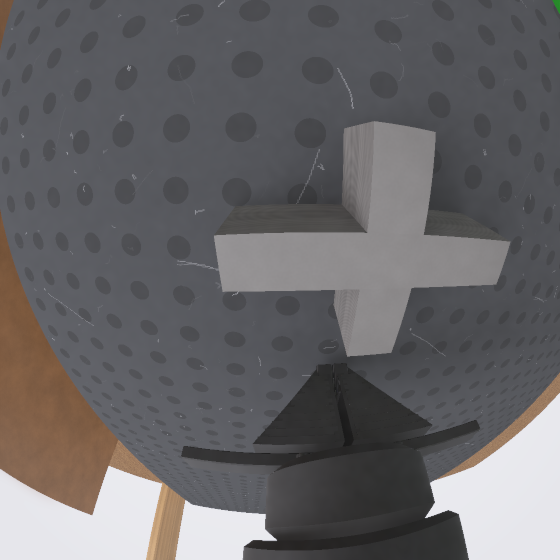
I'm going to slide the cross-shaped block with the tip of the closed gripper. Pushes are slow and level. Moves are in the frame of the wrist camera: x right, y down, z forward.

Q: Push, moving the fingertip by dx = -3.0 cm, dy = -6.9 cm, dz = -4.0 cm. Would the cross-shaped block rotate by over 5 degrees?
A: Yes

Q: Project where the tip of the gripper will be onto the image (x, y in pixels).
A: (270, 218)

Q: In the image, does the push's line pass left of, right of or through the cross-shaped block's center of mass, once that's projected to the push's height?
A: Left of it
